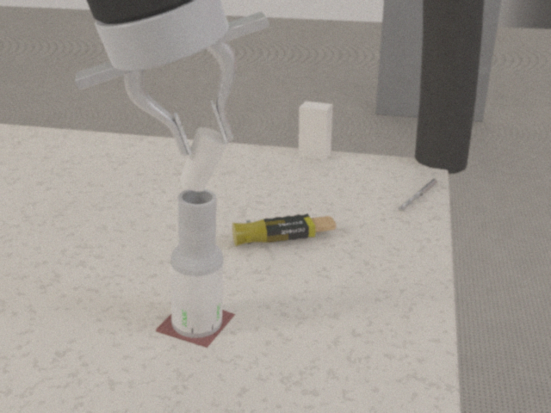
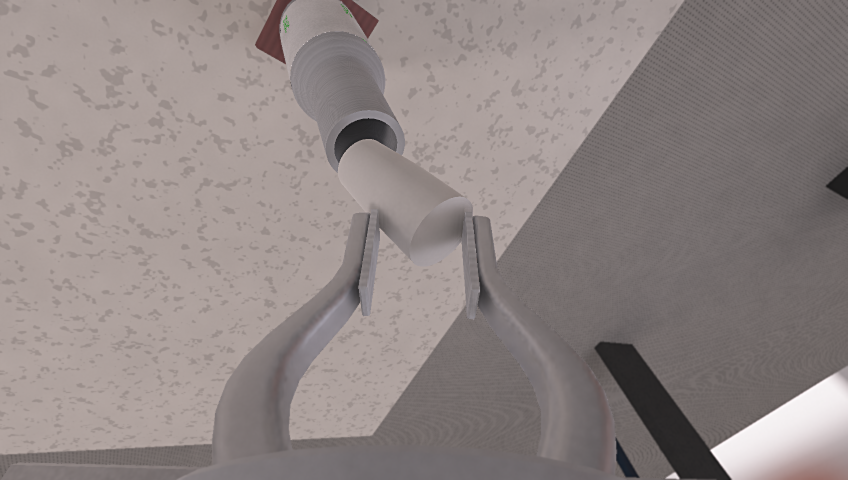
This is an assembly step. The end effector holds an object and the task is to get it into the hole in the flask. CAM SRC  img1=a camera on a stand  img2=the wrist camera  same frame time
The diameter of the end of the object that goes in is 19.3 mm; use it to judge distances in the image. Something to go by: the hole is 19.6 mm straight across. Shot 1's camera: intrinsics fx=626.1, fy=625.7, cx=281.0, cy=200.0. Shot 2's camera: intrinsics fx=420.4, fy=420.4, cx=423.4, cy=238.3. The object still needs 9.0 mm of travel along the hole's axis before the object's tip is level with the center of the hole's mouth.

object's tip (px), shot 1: [192, 184]
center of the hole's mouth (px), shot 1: [197, 196]
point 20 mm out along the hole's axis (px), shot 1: [197, 168]
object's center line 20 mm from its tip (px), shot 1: [203, 157]
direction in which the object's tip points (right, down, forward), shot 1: [-0.41, 0.83, 0.37]
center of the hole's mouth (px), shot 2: [366, 147]
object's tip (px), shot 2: [362, 164]
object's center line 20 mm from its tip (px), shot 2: [404, 200]
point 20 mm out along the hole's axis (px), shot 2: [382, 186]
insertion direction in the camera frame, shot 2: [-0.31, -0.67, 0.67]
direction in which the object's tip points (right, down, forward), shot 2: [-0.63, -0.56, 0.54]
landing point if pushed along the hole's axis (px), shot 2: [356, 148]
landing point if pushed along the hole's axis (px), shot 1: [192, 197]
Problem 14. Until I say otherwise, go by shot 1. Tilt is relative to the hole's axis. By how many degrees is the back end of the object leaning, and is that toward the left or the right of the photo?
21°, toward the right.
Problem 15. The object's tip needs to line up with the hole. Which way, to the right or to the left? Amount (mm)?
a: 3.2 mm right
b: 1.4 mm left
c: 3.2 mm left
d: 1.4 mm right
a
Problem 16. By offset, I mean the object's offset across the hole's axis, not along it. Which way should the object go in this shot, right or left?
It should go right.
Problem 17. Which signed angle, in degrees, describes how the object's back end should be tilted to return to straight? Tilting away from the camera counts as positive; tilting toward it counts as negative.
-2°
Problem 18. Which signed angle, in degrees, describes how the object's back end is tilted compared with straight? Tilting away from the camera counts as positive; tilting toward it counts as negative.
+2°
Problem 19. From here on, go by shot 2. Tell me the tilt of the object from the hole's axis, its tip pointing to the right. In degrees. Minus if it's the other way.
-20
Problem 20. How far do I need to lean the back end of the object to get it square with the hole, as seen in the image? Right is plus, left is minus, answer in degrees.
-20°
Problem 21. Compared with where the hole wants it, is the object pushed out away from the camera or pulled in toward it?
Pulled in
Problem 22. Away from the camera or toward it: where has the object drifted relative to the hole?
Toward it
